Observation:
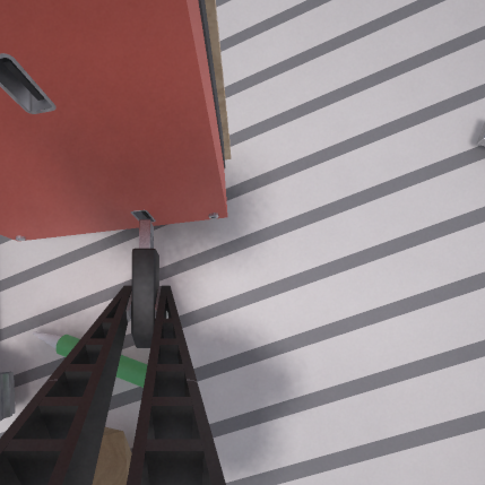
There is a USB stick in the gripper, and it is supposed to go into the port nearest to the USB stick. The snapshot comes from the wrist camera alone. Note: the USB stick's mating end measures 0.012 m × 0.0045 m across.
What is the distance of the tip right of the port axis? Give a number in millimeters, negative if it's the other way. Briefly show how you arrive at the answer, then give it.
Tip at [146, 223], port at [143, 216]
Gap along the axis ≈ 1.8 mm
Pushed straight in, it lands at [146, 219]
Its miss has a component of 2.9 px right
Scale that way ≈ 2.44 px/mm
Offset = 2.9 / 2.44 = 1.2 mm
Answer: +1.2

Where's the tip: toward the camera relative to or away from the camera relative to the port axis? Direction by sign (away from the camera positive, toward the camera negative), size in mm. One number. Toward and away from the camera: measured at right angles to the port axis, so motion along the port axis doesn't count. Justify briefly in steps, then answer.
Tip at [146, 223], port at [143, 216]
Gap along the axis ≈ 1.8 mm
Pushed straight in, it lands at [146, 219]
Its miss has a component of 2.6 px away from the camera
Scale that way ≈ 0.85 px/mm
Offset = 2.6 / 0.85 = 3.1 mm
Answer: +3.1

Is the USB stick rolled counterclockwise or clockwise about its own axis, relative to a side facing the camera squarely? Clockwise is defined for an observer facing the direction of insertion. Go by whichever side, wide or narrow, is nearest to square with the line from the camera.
counterclockwise

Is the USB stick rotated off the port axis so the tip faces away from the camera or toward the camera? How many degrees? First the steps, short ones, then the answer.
If it were straight, the USB stick would be seen about 71° from end-on
It's seen about 75° from end-on
Its tail end leans 75 - 71 = 4° away from the camera, so its tip points toward the camera
Answer: 4° toward

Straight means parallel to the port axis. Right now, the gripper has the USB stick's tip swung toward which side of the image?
Right

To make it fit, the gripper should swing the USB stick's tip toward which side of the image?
Left
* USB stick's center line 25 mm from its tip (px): [146, 283]
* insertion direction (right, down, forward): [-0.05, -0.99, 0.13]
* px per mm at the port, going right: 2.5
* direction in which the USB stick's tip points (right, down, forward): [0.00, -1.00, 0.06]
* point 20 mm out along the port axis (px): [145, 264]
